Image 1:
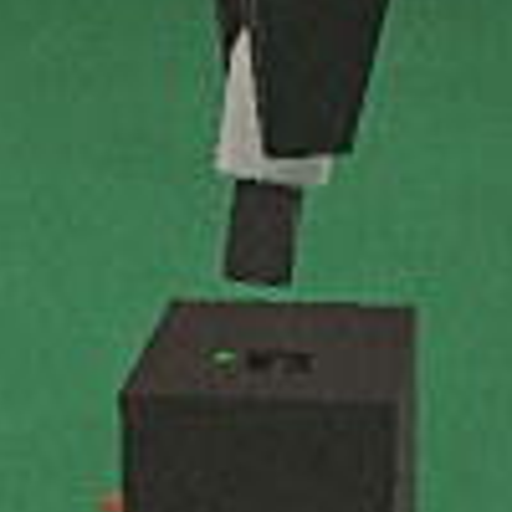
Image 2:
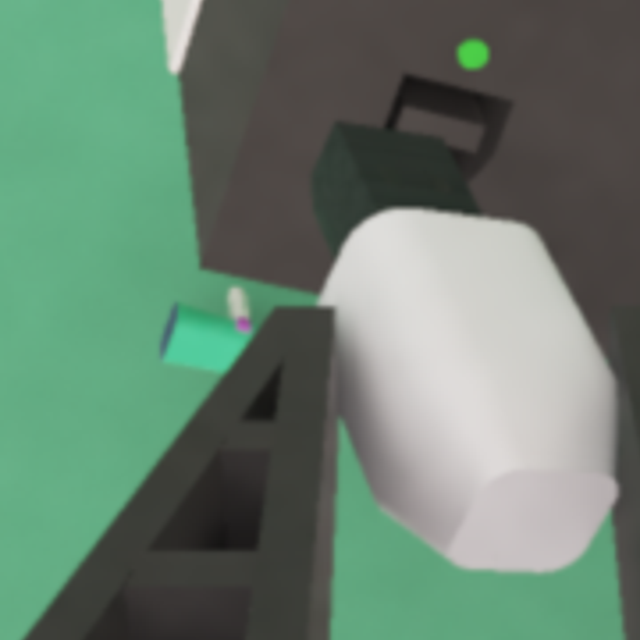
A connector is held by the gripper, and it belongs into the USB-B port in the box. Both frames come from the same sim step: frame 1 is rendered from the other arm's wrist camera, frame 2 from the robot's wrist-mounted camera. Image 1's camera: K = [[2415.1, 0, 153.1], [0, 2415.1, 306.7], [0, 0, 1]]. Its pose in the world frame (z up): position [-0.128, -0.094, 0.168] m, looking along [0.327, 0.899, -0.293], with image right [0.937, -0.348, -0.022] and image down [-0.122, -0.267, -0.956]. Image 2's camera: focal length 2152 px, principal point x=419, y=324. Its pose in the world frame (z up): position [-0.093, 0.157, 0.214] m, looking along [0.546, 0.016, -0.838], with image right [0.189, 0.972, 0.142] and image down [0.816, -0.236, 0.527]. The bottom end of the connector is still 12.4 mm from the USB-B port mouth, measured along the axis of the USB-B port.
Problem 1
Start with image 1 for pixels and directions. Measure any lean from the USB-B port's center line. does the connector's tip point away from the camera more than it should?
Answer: no
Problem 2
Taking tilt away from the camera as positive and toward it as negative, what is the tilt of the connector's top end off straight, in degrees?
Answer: +12°
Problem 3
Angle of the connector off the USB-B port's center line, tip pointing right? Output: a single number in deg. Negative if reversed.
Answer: -9
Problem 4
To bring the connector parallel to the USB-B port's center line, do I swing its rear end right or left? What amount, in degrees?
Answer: 9 degrees left
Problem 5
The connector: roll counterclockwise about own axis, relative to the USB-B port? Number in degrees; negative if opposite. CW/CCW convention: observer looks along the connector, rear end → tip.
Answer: -2
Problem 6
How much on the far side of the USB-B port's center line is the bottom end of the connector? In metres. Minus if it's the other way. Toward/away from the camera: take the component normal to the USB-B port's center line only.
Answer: -0.0076
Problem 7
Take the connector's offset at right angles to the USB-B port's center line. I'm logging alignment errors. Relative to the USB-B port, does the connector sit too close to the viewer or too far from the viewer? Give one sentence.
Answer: It sits too close to the viewer.
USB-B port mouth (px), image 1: x=279, y=361
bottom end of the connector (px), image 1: x=256, y=281
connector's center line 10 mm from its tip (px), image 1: x=268, y=197
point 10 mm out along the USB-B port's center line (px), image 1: x=278, y=282
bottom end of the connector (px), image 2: x=368, y=170
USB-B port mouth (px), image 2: x=441, y=134
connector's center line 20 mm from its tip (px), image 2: x=463, y=372
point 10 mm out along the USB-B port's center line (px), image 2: x=463, y=200
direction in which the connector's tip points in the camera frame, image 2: [-0.30, -0.66, 0.69]
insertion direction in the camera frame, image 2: [-0.14, -0.53, 0.84]
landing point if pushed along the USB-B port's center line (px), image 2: x=347, y=89
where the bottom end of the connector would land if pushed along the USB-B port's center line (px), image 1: x=257, y=381
